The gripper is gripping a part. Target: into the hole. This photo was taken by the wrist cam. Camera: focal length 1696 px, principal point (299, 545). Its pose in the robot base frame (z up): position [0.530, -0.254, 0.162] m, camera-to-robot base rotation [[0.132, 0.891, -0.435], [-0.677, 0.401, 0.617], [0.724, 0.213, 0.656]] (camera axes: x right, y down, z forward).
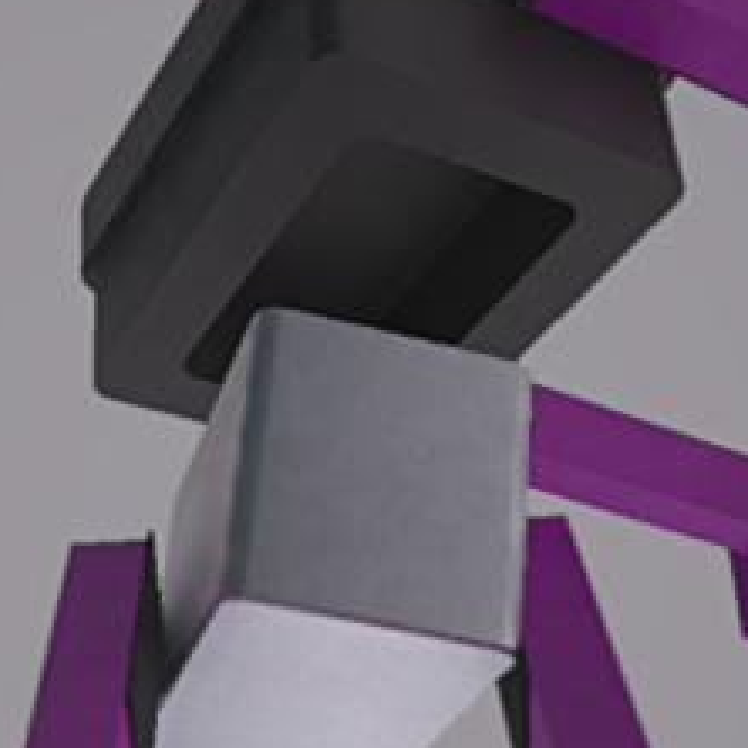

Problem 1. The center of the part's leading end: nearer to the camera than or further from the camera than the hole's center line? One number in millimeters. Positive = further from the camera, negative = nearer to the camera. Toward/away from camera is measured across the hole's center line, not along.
-3.6
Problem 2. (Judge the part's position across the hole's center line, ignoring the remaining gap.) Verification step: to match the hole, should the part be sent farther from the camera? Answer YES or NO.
YES
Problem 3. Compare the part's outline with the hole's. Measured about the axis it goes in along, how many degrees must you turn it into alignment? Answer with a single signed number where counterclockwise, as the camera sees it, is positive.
-12.9 degrees
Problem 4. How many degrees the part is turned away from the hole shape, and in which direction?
12.9° counterclockwise
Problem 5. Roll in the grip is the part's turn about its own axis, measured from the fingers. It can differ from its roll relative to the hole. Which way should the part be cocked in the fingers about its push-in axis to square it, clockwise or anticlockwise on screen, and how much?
anticlockwise, 16.8°
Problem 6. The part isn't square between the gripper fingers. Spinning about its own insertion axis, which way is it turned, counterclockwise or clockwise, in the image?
clockwise
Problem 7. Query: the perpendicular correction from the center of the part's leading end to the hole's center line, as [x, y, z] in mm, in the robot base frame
[0.6, -0.3, 5.2]
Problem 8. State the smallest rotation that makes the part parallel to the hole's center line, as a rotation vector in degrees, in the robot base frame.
[-1, -3, -9]
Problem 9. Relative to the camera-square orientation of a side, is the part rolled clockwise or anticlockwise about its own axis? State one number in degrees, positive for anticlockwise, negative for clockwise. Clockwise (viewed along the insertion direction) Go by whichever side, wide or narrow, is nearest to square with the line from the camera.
-12.9
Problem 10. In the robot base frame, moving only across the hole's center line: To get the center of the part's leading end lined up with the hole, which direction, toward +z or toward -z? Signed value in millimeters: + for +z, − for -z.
+5.2
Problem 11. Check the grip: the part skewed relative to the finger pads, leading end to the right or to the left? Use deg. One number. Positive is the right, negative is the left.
+8.4
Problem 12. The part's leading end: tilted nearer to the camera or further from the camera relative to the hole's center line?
nearer
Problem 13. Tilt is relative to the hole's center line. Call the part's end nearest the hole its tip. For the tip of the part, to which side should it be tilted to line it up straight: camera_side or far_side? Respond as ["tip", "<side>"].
["tip", "far_side"]
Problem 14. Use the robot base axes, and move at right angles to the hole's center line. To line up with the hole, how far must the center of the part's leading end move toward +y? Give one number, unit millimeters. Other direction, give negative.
-0.3
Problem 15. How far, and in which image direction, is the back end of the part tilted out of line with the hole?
8.6° to the left
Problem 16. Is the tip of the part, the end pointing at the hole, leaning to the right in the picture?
Yes
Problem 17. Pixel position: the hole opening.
(369, 295)
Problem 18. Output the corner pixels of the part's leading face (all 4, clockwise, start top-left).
(259, 299), (539, 364), (399, 552), (170, 505)
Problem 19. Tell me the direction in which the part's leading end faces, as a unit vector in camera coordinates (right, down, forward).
[0.10, -0.89, 0.44]
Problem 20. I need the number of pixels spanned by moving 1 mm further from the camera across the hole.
6.8
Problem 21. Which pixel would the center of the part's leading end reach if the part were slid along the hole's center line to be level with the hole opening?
(326, 273)
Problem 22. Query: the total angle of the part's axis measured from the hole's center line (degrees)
9.3°
